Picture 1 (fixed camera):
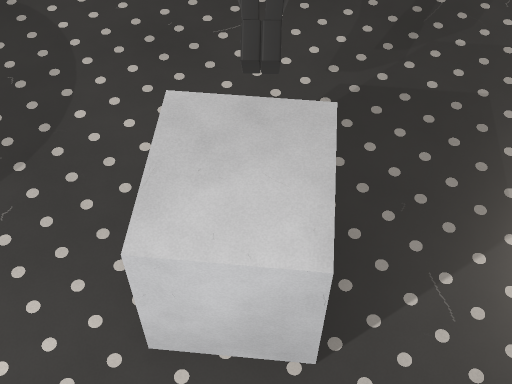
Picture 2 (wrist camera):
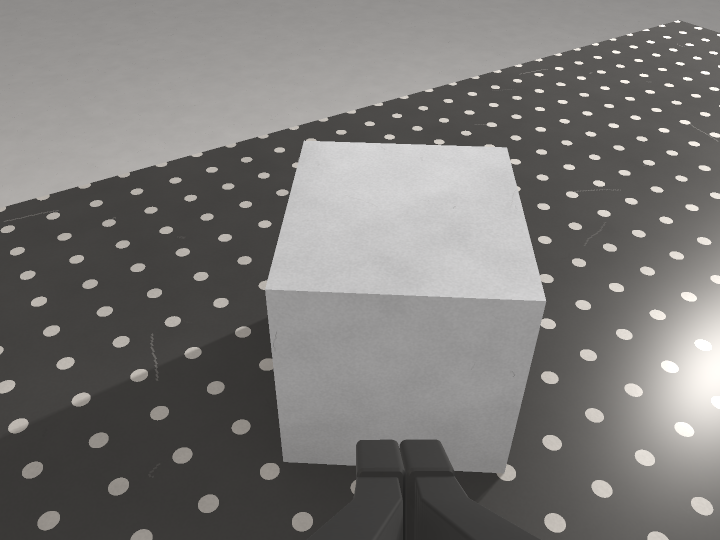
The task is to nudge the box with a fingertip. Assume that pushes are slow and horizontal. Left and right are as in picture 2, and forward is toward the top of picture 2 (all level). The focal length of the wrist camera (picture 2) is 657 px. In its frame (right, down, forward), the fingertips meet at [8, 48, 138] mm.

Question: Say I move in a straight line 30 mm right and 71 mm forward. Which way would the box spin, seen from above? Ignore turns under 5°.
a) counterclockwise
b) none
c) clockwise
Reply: a
